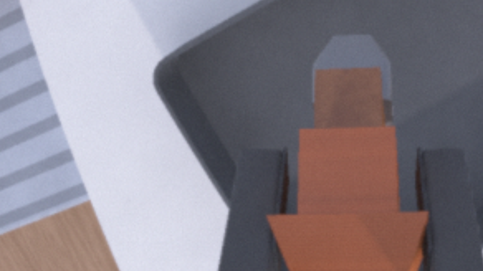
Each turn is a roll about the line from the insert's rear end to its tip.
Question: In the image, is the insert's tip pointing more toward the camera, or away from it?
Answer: away
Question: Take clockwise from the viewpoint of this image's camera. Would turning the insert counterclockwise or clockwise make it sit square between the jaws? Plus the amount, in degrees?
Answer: 4 degrees clockwise
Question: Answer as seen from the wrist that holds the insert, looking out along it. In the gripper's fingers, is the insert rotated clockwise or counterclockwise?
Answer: counterclockwise
